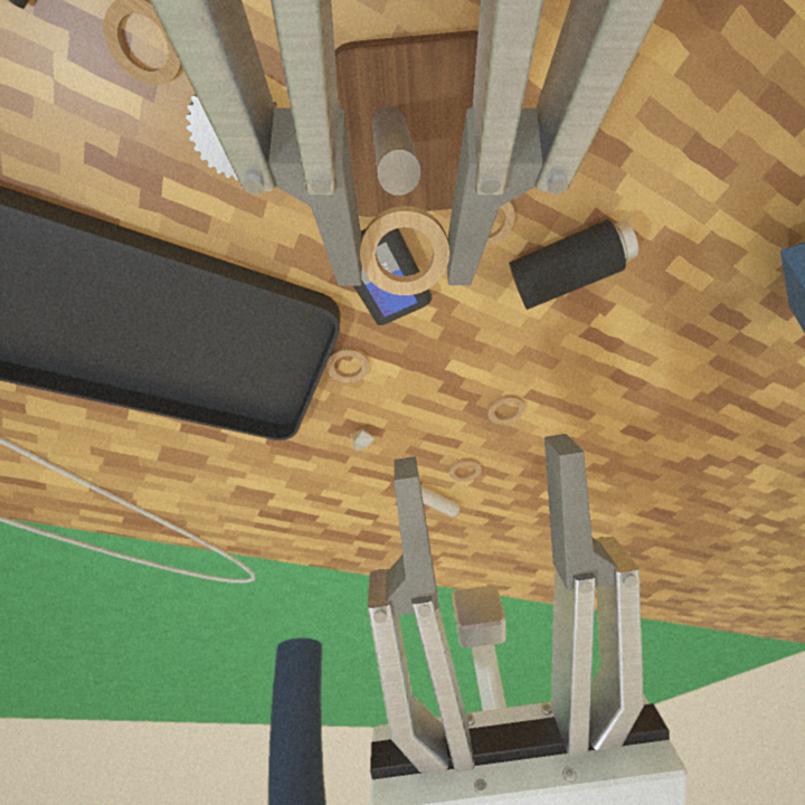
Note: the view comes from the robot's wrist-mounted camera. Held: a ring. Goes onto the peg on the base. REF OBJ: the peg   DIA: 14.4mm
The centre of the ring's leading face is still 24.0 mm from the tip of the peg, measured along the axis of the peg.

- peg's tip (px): (399, 173)
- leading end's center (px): (404, 249)
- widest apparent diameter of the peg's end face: 46 px
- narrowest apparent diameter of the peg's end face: 43 px
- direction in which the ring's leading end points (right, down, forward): [0.00, -0.69, 0.72]
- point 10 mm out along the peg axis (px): (401, 184)
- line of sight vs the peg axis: 18 degrees
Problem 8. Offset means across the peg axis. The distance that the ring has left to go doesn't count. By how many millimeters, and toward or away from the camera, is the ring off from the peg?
15 mm away from the camera.
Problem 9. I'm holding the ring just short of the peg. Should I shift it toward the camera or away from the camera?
I should shift it toward the camera.
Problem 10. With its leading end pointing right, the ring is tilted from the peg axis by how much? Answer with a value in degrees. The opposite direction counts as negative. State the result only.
4
